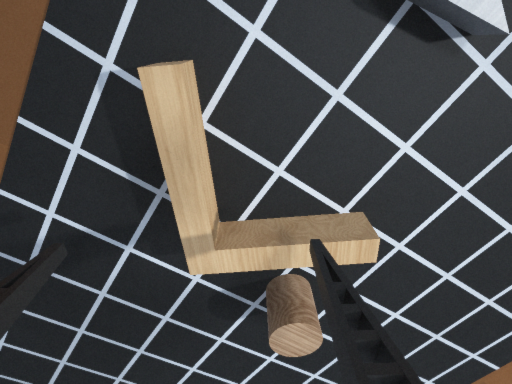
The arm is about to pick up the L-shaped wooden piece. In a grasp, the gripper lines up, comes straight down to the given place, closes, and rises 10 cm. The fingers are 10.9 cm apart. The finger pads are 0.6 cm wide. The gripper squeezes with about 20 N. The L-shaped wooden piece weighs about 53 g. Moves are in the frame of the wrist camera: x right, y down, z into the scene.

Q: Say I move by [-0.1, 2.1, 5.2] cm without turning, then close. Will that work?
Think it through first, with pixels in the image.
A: Open fingertips: [120, 265] and [292, 262]
Their height above the table: 1.0 cm
Way in: clear.
Between the pads: nothing. They close 0.4 cm to the side of it.
Answer: No
